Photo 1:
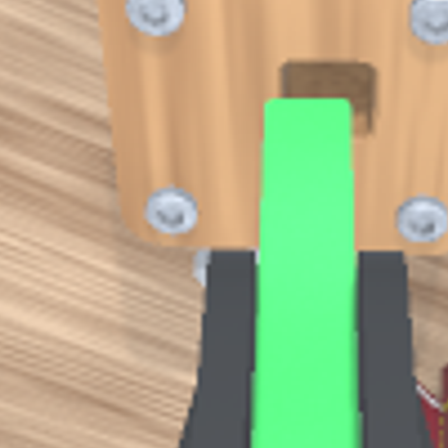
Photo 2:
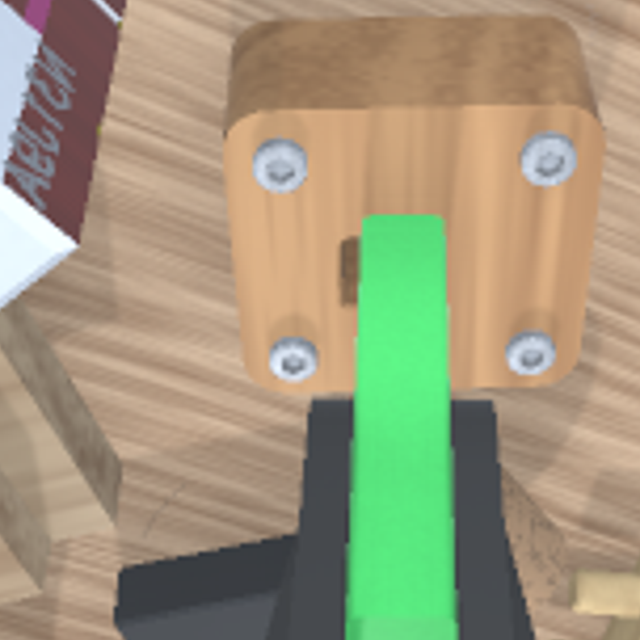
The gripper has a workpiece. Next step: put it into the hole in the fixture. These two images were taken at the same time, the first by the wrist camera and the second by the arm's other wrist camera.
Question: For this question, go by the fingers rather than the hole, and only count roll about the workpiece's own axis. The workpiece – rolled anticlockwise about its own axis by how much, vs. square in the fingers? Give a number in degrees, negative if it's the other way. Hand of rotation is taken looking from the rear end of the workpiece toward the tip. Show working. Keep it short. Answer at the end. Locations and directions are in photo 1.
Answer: Across its tip, its midline runs from (265, 133) to (350, 133)
Square in the fingers, that would run from (265, 133) to (350, 133)
So it's rolled about 0°
Answer: 0
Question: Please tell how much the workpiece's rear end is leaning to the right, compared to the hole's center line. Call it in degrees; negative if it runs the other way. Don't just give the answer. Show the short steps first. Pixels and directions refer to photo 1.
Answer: Tip at (307, 133)
30 mm back along its center line: (306, 356)
If it were straight, that would be at (289, 355)
The difference has a component of 16.5 px to the right
At about 12.01 px/mm, that's 16.5 / 12.01 = 1.4 mm
Its rear end leans asin(1.4 / 30) = 3° that way, so its tip points to the left
Answer: +3
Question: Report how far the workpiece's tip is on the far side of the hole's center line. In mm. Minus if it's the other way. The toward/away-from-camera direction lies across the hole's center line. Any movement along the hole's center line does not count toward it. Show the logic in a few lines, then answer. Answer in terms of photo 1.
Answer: Photo 1: tip at (307, 133), hole at (327, 103)
Photo 2: tip at (403, 250), hole at (384, 274)
Let g be the gap along the axis, d the offset away from photo 1's camera, and s the offset to the right in photo 1
s ≈ -1.7 mm
In photo 1 it looks 3.1 mm out along the axis: 0.59 g + 0.81 d + 0.01 s = 3.1
In photo 2 it looks -2.3 mm out along the axis: 0.6 g - 0.79 d - 0.07 s = -2.3
Solving: g = 0.5 mm, d = 3.5 mm
Answer: +3.5
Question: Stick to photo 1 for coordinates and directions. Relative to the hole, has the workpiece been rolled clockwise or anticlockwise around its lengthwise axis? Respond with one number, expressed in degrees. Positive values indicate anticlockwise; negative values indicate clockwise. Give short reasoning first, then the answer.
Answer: Across its tip, its midline runs from (265, 133) to (350, 133)
Matched to the hole, that would run from (265, 133) to (350, 133)
So it's rolled about 0°
Answer: 0
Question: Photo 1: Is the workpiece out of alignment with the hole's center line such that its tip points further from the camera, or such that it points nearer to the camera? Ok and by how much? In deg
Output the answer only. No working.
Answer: 0 degrees
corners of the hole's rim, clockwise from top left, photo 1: (281, 63), (374, 66), (371, 140), (282, 138)
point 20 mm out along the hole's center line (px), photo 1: (318, 241)
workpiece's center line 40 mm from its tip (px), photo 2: (401, 544)
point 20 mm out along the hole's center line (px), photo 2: (391, 405)
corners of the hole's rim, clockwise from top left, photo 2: (340, 240), (427, 238), (426, 306), (343, 308)
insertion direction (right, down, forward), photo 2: [-0.03, -0.72, 0.69]
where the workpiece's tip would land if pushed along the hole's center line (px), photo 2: (402, 247)
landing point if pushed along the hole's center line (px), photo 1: (307, 130)
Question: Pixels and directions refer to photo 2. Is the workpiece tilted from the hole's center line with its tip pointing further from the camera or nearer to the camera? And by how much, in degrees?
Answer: 0 degrees
